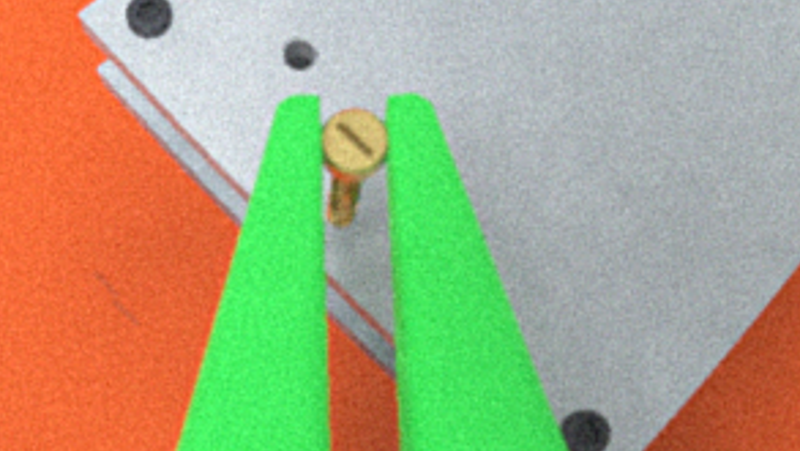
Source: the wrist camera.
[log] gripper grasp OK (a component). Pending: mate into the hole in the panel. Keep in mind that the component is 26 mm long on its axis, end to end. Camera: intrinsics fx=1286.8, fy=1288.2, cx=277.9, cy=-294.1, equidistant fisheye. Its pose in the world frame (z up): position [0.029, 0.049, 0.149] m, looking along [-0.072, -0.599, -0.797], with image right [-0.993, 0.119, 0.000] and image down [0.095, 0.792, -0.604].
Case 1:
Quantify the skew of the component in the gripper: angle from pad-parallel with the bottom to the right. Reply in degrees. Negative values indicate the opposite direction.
0
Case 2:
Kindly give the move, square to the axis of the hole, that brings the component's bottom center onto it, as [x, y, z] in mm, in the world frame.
[1.8, -18.0, 0.0]
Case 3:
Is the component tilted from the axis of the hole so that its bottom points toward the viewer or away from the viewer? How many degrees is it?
1° away
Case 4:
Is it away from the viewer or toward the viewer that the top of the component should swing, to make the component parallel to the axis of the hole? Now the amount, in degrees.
1° away
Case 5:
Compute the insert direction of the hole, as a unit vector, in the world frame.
[0.00, 0.00, -1.00]
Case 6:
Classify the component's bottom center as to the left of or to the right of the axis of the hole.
right
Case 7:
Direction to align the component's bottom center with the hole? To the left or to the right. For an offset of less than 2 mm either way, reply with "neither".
left
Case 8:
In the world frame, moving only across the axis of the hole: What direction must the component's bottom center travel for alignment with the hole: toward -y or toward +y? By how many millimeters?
18.0 mm -y
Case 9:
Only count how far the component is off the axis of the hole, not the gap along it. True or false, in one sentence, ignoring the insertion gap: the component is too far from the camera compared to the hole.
False, it is not too far from the camera.
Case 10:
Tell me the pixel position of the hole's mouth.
(299, 53)
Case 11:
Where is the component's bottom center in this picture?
(340, 214)
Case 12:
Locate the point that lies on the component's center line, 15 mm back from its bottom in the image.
(347, 175)
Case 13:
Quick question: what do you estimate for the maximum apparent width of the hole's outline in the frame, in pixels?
32
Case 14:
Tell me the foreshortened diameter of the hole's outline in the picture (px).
29
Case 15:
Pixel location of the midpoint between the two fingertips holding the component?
(352, 111)
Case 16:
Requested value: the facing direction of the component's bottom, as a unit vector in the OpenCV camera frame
[0.00, 0.59, 0.81]
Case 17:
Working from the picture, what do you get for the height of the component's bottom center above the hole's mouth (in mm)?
0.2
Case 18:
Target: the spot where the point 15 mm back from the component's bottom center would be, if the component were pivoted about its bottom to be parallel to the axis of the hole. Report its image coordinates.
(347, 172)
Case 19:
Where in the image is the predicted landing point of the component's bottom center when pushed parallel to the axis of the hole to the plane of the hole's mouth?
(340, 214)
